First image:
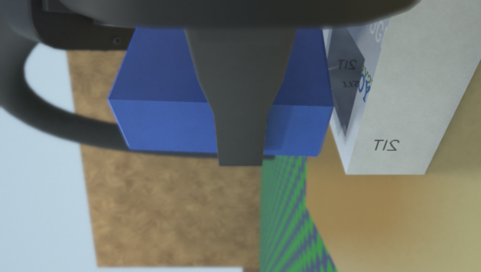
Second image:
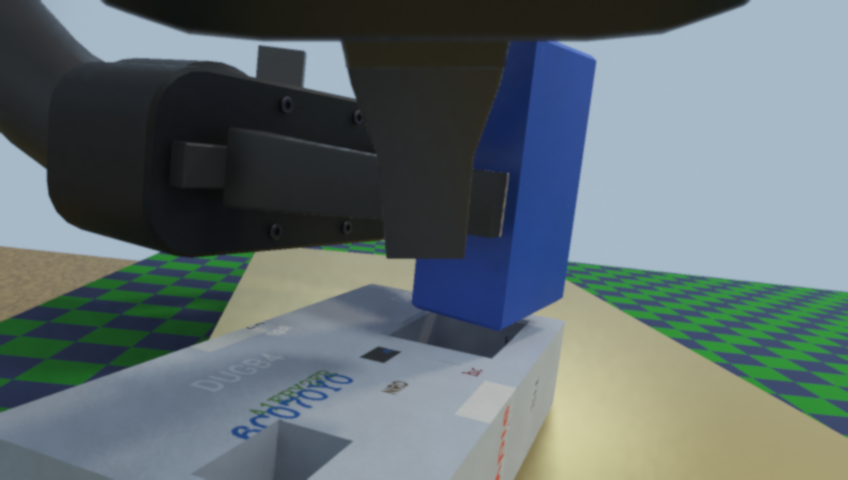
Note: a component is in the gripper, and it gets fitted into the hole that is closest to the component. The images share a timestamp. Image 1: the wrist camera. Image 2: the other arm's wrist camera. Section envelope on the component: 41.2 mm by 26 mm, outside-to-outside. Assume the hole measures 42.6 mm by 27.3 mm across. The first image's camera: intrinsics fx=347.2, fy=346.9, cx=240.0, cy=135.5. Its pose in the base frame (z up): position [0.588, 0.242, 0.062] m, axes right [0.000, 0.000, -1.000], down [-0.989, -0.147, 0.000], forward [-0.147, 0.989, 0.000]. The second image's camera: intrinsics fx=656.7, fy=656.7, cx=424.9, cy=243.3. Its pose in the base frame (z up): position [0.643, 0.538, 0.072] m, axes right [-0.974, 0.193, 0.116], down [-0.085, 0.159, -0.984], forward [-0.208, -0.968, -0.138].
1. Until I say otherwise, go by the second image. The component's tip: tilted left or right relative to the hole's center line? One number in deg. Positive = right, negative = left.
+0.7

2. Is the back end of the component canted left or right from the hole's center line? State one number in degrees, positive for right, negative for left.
-0.7

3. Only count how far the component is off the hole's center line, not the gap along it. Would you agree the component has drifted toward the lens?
No

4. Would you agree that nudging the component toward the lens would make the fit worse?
No

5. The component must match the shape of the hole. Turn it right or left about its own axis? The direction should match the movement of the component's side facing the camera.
right

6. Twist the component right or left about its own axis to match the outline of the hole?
right

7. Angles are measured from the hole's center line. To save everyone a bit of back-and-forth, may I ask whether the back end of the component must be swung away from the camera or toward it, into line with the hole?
Away

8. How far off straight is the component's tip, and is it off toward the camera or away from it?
3.3°, away from the camera

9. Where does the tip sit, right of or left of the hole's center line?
right

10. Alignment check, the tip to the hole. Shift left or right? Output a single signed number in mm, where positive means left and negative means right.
+7.3

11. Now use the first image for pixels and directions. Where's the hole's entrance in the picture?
[338, 67]

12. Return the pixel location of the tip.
[321, 89]

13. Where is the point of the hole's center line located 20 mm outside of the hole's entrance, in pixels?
[283, 67]

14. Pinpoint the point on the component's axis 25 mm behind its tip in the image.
[252, 87]

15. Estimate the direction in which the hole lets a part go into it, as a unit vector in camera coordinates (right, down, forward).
[1.00, 0.00, 0.00]

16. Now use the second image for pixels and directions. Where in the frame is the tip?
[491, 304]

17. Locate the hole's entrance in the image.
[461, 326]

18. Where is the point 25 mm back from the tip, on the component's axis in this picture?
[501, 215]

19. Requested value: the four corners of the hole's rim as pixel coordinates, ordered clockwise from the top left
[384, 333], [439, 303], [526, 320], [489, 357]

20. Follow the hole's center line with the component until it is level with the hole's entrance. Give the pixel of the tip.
[488, 326]

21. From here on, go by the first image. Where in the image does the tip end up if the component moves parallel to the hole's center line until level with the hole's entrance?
[339, 89]

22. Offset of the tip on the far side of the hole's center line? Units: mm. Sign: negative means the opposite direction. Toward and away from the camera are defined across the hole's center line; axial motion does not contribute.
-1.7

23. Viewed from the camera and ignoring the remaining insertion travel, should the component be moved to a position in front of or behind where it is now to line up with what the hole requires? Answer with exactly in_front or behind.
behind
